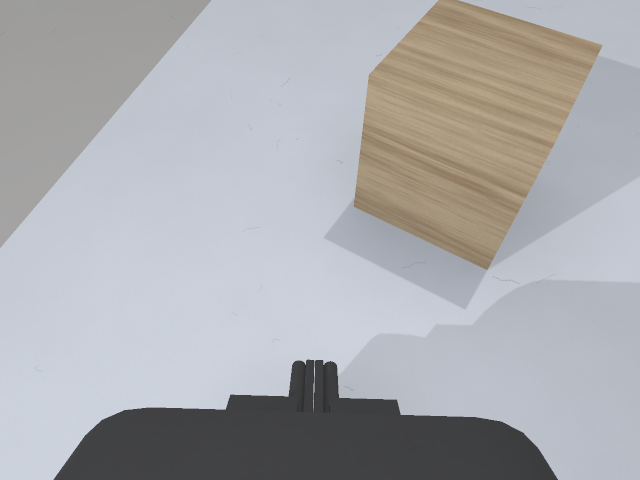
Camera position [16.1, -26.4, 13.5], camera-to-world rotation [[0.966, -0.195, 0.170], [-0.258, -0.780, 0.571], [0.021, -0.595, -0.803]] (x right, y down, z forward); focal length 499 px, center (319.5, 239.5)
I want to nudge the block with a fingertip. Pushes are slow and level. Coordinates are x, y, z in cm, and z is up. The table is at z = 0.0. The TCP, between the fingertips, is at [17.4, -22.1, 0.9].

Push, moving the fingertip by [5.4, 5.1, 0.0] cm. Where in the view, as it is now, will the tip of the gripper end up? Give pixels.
[430, 206]

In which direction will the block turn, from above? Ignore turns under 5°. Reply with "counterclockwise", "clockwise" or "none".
none

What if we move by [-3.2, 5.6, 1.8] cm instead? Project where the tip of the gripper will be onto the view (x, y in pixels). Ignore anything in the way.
[154, 208]

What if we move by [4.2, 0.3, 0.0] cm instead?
[458, 344]
